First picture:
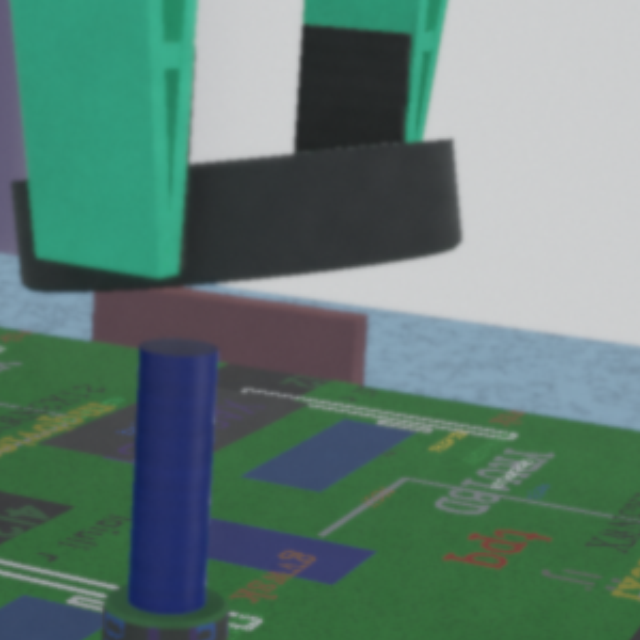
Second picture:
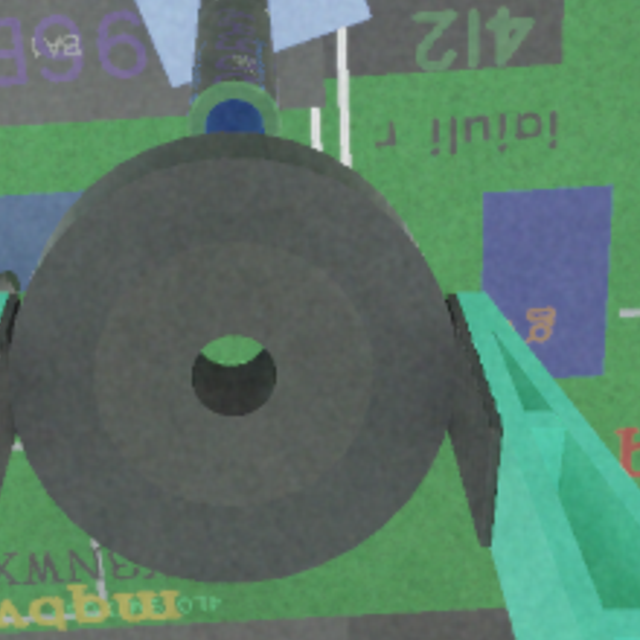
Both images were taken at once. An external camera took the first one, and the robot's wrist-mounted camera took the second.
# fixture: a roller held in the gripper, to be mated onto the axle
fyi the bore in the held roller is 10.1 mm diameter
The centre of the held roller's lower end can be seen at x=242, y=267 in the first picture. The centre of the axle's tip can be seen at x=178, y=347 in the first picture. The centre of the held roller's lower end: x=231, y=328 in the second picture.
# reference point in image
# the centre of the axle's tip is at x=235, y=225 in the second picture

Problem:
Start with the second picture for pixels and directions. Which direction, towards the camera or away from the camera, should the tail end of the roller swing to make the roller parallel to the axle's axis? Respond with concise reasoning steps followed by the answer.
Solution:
Leading end at x=231, y=328
10 mm back along its center line: x=233, y=364
If it were straight, that would be at x=230, y=378
The difference has a component of 13.0 px towards the camera
At about 6.96 px/mm, that's 13.0 / 6.96 = 1.9 mm
Its tail end leans asin(1.9 / 10) = 11° that way, so its leading end points away from the camera
=> away
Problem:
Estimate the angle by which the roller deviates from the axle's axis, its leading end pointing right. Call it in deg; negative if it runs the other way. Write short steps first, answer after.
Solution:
Leading end at x=231, y=328
10 mm back along its center line: x=233, y=364
If it were straight, that would be at x=230, y=378
The difference has a component of 2.3 px right
At about 8.25 px/mm, that's 2.3 / 8.25 = 0.3 mm
Its tail end leans asin(0.3 / 10) = 2° that way, so its leading end points left
=> -2
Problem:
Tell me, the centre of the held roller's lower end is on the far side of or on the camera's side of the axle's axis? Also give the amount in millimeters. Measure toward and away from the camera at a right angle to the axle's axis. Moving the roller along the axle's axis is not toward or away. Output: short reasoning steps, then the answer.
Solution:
The second picture: leading end at x=231, y=328, axle at x=235, y=225
The first picture: leading end at x=242, y=267, axle at x=178, y=347
Let g be the gap along the axis, d the offset away from the second picture's camera, and s the offset to the right in the second picture
s ≈ -0.5 mm
In the second picture it looks 13.1 mm out along the axis: 0.5 g + 0.87 d = 13.1
In the first picture it looks 9.9 mm out along the axis: 0.98 g - 0.11 d + 0.19 s = 9.9
Solving: g = 11.2 mm, d = 8.6 mm
=> 8.6 mm to the far side
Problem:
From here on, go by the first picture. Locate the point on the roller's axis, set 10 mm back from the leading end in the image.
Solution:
x=234, y=184
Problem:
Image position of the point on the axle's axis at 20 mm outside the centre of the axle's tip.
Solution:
x=186, y=186
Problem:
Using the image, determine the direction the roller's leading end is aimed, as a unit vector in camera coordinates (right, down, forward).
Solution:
[0.10, 0.99, 0.04]
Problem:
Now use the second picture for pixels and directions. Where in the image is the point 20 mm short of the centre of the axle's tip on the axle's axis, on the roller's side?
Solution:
x=235, y=311
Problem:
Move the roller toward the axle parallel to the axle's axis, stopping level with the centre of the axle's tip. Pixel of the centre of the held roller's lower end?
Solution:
x=231, y=279
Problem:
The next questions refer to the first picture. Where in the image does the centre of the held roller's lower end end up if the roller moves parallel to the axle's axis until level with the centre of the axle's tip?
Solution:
x=237, y=358
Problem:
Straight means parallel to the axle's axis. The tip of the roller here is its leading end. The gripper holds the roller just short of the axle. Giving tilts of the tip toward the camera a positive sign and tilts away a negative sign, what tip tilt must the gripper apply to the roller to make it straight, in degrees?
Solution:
-7°
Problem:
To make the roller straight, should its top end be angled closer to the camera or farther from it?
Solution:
It should be angled closer to the camera.
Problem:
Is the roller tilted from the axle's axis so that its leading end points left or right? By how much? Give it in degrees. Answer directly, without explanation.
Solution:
9° right
